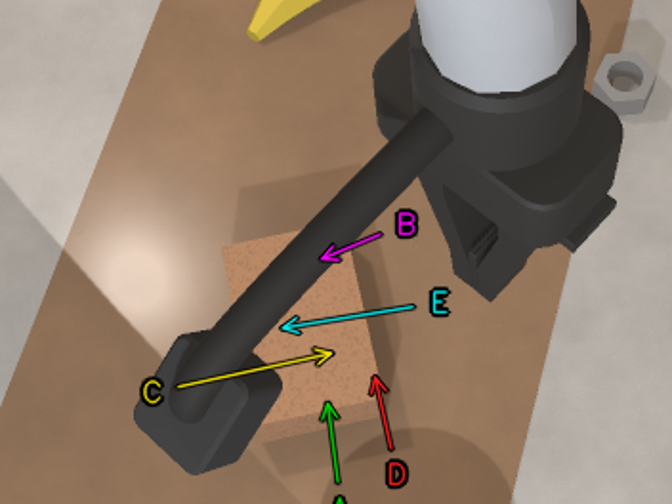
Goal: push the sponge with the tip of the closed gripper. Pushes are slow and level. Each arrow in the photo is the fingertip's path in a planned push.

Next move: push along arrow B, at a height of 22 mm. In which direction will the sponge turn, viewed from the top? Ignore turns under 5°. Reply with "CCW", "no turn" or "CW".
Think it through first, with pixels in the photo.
The push goes from (380, 234) to (322, 258).
In the photo, it goes mostly left.
The center of mass is at (303, 330). Projected to the push's height, it's at (301, 325).
The push's line passes above the center of mass.
Pushing left, above the center of mass, turns it counterclockwise.
Answer: CCW
